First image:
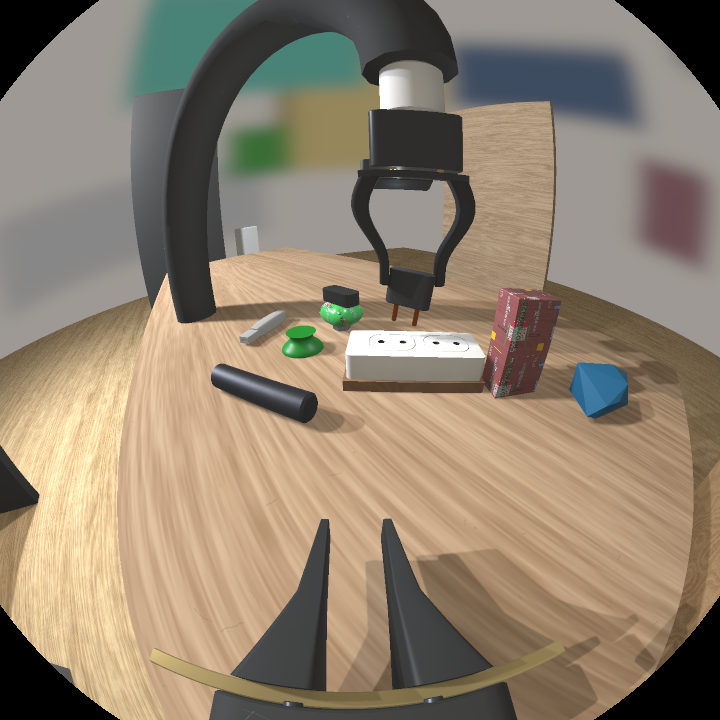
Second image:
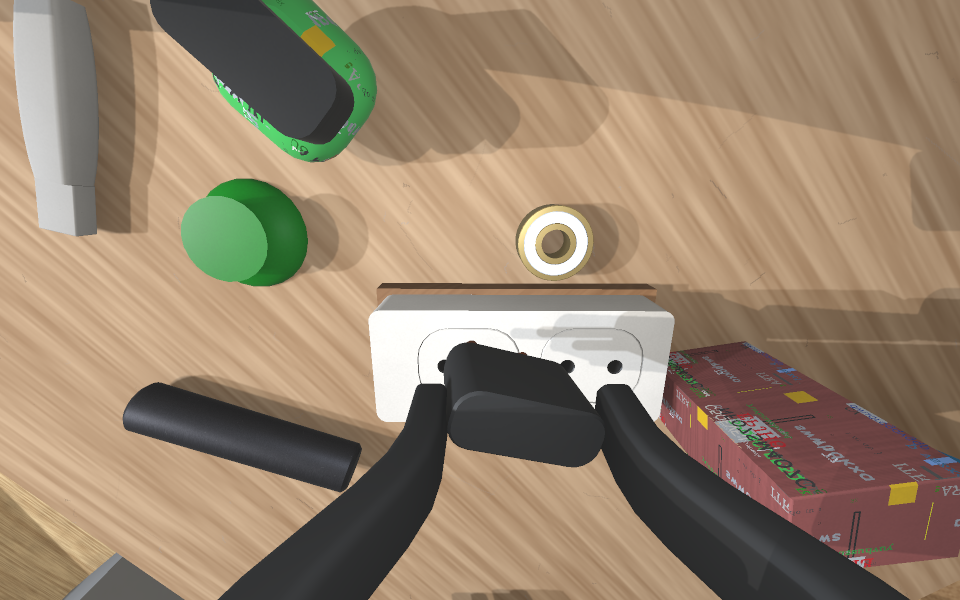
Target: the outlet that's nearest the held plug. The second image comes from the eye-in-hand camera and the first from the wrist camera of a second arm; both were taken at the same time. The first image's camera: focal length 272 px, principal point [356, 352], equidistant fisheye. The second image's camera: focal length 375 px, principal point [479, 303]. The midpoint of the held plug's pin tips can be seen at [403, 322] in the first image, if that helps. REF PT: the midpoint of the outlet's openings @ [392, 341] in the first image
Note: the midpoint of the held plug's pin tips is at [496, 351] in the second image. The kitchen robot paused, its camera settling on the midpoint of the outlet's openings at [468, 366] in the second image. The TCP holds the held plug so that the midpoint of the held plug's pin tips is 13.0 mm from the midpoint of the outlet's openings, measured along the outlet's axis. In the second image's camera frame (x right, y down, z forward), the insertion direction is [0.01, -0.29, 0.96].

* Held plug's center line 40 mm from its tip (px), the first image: [411, 279]
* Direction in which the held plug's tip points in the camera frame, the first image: [-0.10, 0.87, 0.48]
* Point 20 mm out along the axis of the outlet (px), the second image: [467, 392]
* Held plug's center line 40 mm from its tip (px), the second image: [522, 414]
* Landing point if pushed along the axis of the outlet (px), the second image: [495, 337]
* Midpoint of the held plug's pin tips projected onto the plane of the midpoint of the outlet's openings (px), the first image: [403, 336]
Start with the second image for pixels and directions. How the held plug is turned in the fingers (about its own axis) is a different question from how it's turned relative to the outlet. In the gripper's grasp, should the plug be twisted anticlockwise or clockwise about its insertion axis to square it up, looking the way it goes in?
Anticlockwise
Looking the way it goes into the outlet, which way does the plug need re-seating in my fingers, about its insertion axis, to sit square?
Counterclockwise
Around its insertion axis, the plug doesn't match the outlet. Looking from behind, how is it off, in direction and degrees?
Clockwise by 16°
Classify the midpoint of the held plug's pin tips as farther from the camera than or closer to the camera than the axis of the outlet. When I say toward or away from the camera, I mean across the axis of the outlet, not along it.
Closer
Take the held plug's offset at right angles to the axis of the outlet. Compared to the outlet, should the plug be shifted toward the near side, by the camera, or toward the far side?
Toward the far side, 12.4 mm.
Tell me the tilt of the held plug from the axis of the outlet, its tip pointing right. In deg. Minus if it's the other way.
-7
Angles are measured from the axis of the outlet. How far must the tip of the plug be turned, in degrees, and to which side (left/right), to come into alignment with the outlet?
7 degrees, right
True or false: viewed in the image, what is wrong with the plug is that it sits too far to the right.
True
